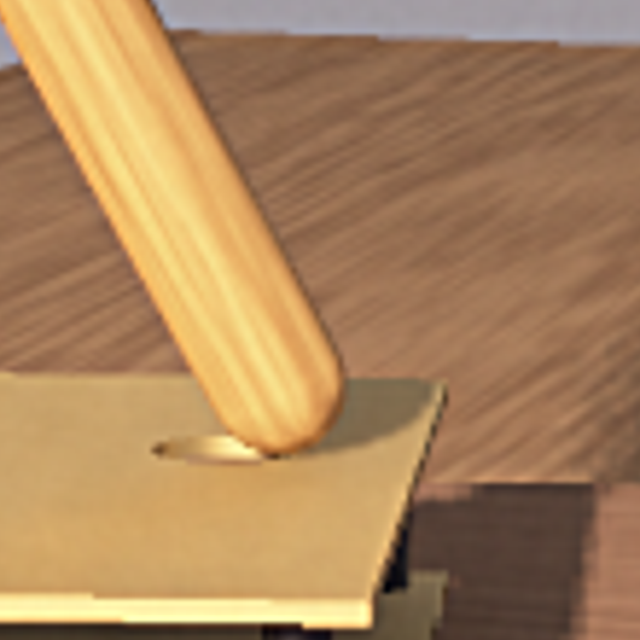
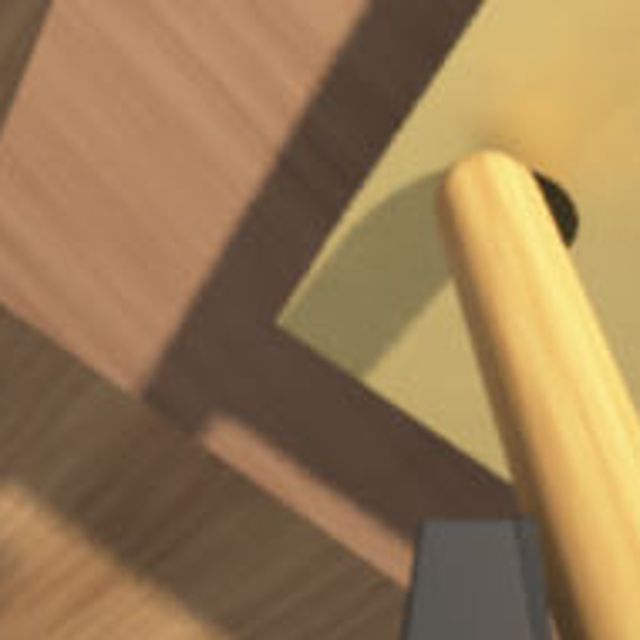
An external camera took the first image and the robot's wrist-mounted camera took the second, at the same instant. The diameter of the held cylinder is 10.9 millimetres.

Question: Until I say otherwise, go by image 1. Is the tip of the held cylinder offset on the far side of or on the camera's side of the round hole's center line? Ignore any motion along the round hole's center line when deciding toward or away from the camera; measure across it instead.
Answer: camera's side
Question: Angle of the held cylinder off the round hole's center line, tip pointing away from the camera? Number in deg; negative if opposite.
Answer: 2
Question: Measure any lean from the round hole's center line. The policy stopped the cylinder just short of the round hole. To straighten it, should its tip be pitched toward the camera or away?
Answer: Its tip should be pitched toward the camera.
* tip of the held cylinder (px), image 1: (310, 444)
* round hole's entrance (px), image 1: (225, 449)
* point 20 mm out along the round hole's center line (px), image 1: (221, 191)
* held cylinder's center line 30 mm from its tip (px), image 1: (124, 99)
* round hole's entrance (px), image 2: (523, 216)
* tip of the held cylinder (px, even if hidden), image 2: (474, 171)
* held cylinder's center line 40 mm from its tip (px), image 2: (603, 528)
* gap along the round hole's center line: 0.8 mm
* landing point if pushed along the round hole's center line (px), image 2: (476, 168)
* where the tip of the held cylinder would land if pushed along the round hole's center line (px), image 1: (310, 454)
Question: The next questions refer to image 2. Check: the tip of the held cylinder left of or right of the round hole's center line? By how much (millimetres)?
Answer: left, 6.3 mm
